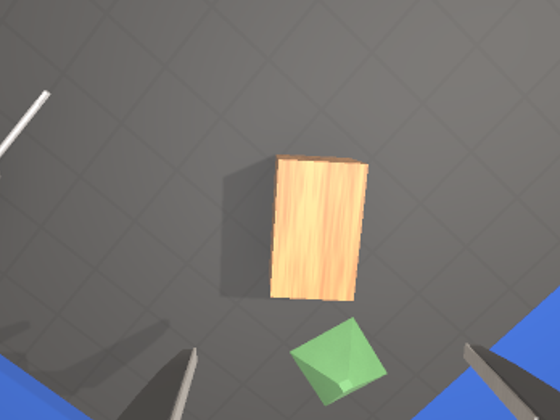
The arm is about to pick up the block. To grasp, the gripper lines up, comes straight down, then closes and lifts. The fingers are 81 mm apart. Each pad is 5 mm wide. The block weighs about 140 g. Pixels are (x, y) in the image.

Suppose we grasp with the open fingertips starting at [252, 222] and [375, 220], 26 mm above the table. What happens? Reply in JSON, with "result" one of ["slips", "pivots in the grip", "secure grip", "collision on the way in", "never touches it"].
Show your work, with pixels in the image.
Way in: clear.
The fingers overlap it by 29 mm from their tips.
Width at the pads: 51 mm
Once gripped, the pads press on it head-on.
Weight: about 140 g
Center of mass: [312, 223], 2 mm horizontally from the middle of where it's gripped
The pads can hold that.
Answer: {"result": "secure grip"}
